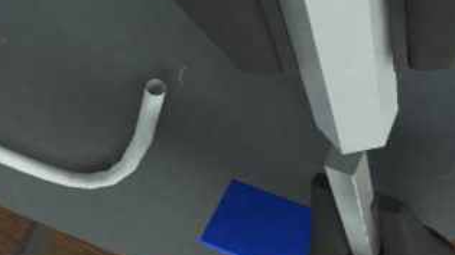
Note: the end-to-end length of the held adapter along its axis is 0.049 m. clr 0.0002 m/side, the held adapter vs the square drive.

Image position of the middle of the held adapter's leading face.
(357, 118)

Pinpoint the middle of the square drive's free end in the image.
(344, 156)

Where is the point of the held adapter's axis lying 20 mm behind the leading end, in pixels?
(347, 60)

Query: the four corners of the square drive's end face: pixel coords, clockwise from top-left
(336, 137), (366, 147), (353, 176), (322, 165)

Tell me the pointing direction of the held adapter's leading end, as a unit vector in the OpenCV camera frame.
[0.00, 0.46, 0.89]

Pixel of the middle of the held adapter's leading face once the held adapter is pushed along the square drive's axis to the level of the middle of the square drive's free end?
(366, 167)

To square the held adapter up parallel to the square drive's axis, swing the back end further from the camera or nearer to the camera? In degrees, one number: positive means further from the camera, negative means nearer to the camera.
0

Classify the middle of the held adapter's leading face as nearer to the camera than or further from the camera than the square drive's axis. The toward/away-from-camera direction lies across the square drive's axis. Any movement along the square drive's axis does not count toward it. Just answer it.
nearer

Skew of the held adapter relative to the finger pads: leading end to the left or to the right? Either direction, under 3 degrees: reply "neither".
neither

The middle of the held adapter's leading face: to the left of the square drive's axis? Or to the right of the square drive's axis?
right

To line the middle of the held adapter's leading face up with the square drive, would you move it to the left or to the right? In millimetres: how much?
3.7 mm left

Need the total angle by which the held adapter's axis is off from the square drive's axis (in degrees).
0
